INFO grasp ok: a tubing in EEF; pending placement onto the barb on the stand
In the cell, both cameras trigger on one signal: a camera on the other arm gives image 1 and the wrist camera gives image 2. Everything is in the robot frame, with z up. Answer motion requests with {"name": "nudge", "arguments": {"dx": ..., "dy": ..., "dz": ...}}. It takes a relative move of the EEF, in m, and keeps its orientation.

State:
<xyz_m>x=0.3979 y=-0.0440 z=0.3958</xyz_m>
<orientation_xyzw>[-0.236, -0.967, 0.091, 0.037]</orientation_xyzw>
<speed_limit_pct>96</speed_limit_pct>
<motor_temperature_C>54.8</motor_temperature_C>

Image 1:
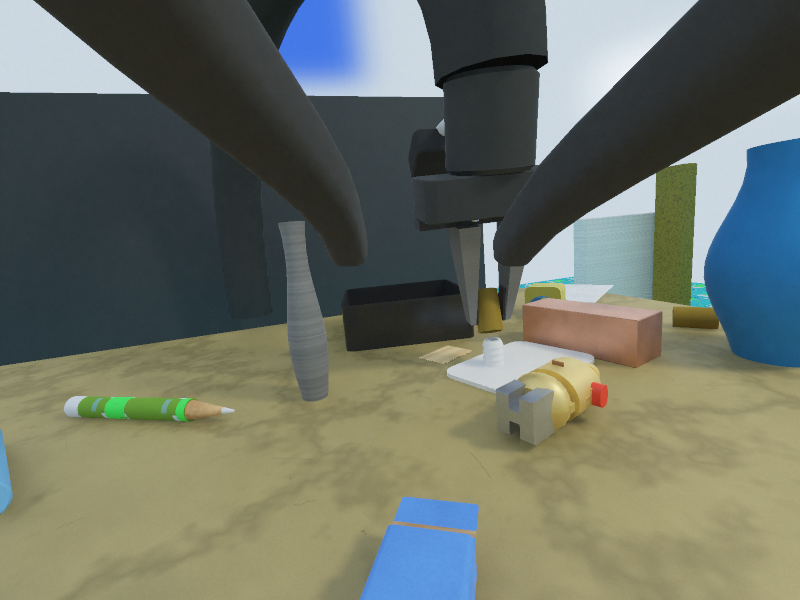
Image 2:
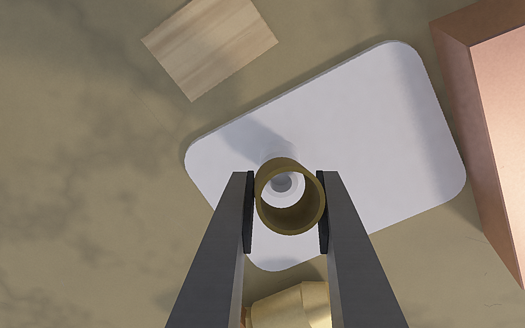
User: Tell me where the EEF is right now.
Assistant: x=0.3979 y=-0.0440 z=0.3958
